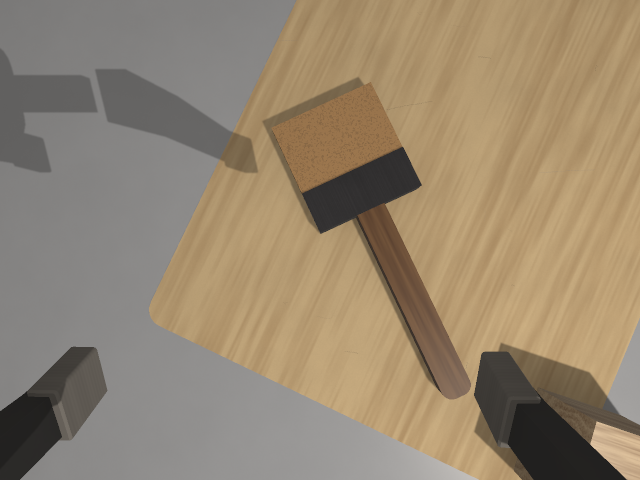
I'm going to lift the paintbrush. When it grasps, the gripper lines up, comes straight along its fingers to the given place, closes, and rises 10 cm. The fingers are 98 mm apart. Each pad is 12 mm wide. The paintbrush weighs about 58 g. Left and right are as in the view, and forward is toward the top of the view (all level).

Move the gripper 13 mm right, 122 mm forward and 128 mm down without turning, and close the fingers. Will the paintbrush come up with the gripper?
No

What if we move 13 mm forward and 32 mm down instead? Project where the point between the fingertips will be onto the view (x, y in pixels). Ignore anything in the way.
(297, 307)

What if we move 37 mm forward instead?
(289, 229)

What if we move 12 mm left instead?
(242, 371)

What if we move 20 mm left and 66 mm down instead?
(256, 329)
